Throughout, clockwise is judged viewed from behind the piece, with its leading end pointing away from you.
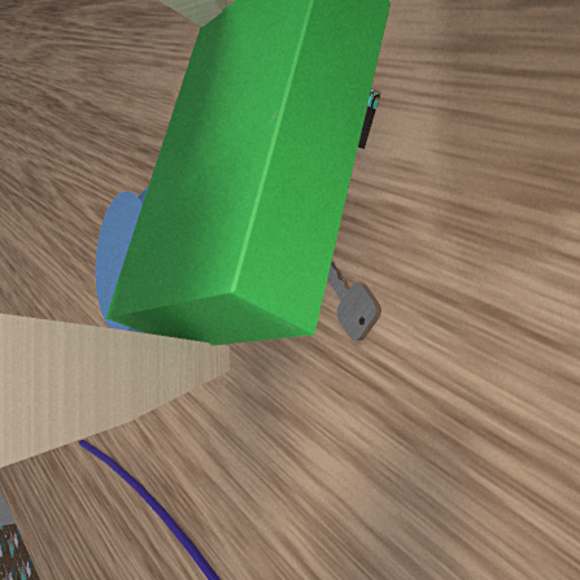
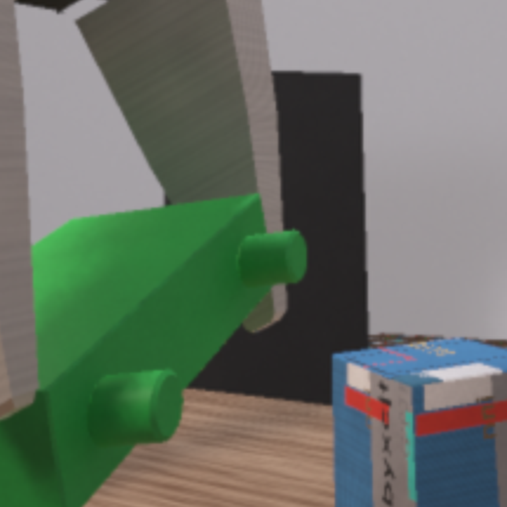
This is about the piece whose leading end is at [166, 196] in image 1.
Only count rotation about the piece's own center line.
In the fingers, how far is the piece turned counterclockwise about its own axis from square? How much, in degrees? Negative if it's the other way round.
-18
